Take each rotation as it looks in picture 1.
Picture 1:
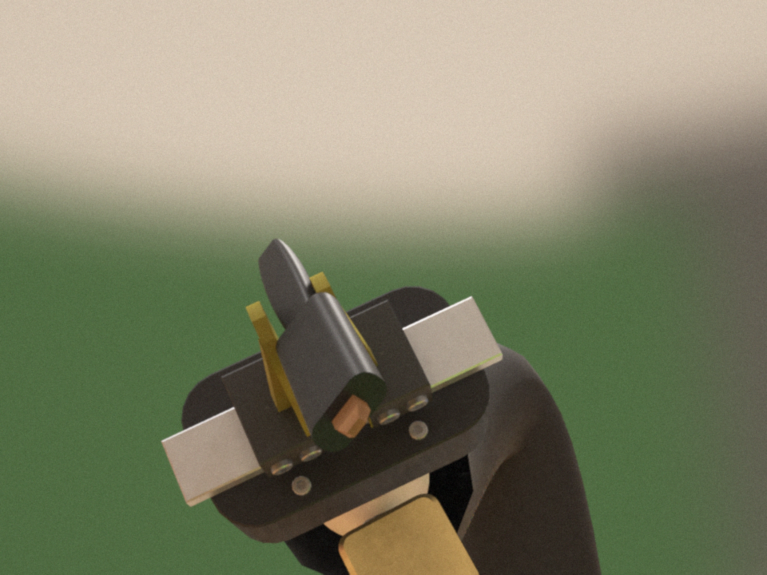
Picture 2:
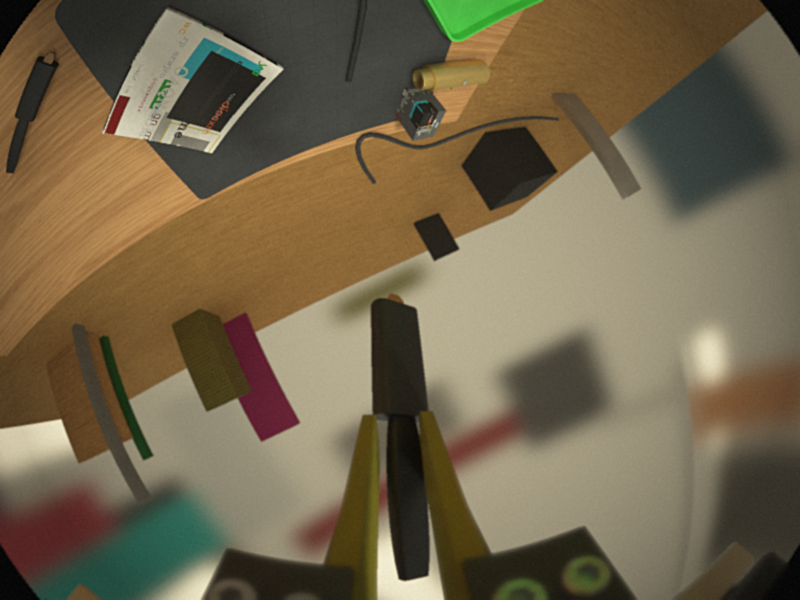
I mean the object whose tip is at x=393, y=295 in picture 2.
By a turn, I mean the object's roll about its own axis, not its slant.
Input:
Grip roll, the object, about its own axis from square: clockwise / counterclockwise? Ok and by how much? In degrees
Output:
31° counterclockwise
